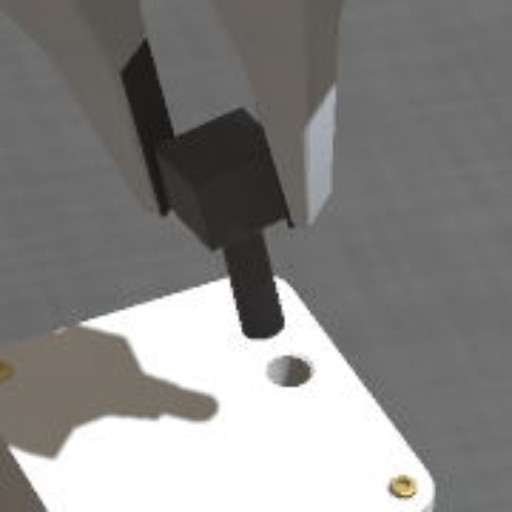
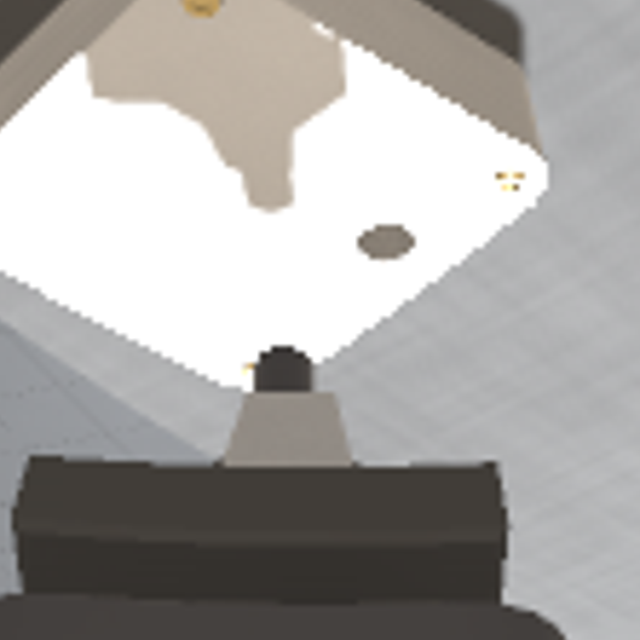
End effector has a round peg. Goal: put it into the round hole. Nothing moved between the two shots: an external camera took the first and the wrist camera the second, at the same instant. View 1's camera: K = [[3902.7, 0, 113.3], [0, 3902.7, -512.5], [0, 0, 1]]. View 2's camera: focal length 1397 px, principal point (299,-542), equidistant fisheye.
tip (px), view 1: (263,326)
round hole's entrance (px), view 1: (288,368)
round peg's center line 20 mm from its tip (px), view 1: (238,224)
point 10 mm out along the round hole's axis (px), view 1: (290,323)
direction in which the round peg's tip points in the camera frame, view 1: [0.21, 0.90, 0.39]
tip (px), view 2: (283,367)
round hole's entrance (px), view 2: (386,246)
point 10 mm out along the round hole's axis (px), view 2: (391,301)
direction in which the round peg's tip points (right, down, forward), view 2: [-0.01, 0.00, 1.00]
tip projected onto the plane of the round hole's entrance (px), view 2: (284,250)
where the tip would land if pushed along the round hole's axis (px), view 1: (259,420)
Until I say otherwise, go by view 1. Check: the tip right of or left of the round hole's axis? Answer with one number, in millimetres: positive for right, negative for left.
-4.3
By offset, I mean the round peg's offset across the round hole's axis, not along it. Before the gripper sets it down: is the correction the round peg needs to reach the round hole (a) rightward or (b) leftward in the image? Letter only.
a
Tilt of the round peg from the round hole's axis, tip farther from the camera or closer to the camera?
closer
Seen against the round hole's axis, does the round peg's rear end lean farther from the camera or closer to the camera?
farther
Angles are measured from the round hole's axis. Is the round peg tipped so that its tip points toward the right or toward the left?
Its tip points toward the right.
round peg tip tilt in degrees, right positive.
14
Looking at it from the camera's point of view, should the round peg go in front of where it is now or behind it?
behind
